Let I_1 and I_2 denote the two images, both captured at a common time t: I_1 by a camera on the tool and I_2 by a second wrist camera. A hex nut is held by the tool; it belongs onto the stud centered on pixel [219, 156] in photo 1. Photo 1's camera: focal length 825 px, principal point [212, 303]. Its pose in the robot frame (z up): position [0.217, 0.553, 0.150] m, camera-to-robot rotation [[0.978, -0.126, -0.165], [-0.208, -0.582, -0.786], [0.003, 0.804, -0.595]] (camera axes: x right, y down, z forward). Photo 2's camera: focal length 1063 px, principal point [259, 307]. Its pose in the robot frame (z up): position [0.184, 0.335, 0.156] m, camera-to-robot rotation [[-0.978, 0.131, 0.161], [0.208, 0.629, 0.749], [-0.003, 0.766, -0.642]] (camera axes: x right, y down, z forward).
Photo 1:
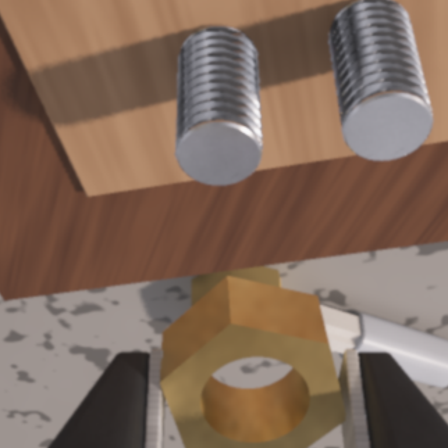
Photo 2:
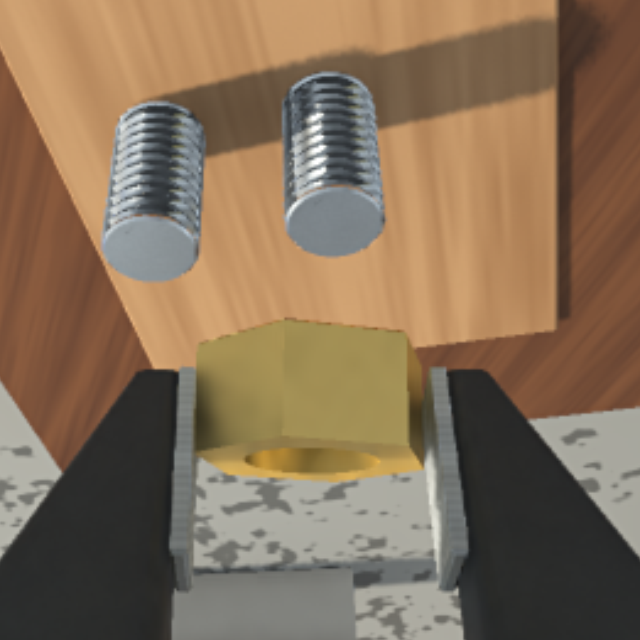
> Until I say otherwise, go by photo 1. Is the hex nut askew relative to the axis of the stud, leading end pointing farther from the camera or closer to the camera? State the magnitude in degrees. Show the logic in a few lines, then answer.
If it were straight, the hex nut would be seen about 57° from end-on
It's seen about 36° from end-on
Its tail end leans 57 - 36 = 21° closer to the camera, so its leading end points farther from the camera
So: farther, 21°

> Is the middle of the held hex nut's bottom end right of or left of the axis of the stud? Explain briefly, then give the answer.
Leading end at [249, 349], stud at [219, 156]
Gap along the axis ≈ 33.7 mm
Pushed straight on, it lands at [244, 200]
Its miss has a component of 24.4 px right
Scale that way ≈ 5.45 px/mm
Offset = 24.4 / 5.45 = 4.5 mm
So: right

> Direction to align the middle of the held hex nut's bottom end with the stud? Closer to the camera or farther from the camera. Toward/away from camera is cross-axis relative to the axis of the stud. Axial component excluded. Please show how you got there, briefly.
Photo 1: leading end at [249, 349], stud at [219, 156]
Photo 2: leading end at [312, 353], stud at [334, 225]
Let g be the gap along the axis, d the offset away from photo 1's camera, and s the offset to the right in photo 1
s ≈ 4.5 mm
In photo 1 it looks 31.4 mm out along the axis: 0.69 g + 0.73 d - 0.02 s = 31.4
In photo 2 it looks 15.9 mm out along the axis: 0.72 g - 0.7 d - 0.04 s = 15.9
Solving: g = 33.5 mm, d = 11.5 mm
So: closer
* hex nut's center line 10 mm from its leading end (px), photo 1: [253, 386]
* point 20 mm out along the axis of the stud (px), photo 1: [220, 241]
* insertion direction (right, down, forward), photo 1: [0.00, -0.80, 0.60]
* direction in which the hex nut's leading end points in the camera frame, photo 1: [-0.02, -0.54, 0.84]
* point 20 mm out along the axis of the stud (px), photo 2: [340, 326]
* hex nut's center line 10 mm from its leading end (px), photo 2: [311, 432]
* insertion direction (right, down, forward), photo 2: [0.00, -0.77, 0.64]
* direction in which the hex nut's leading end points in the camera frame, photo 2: [0.02, -0.95, 0.33]
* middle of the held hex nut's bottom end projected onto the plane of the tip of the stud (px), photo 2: [305, 170]

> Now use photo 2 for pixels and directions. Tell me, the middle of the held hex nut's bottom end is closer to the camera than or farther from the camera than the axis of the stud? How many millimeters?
closer, 11.7 mm

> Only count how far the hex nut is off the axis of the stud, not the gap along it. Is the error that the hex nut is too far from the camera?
No
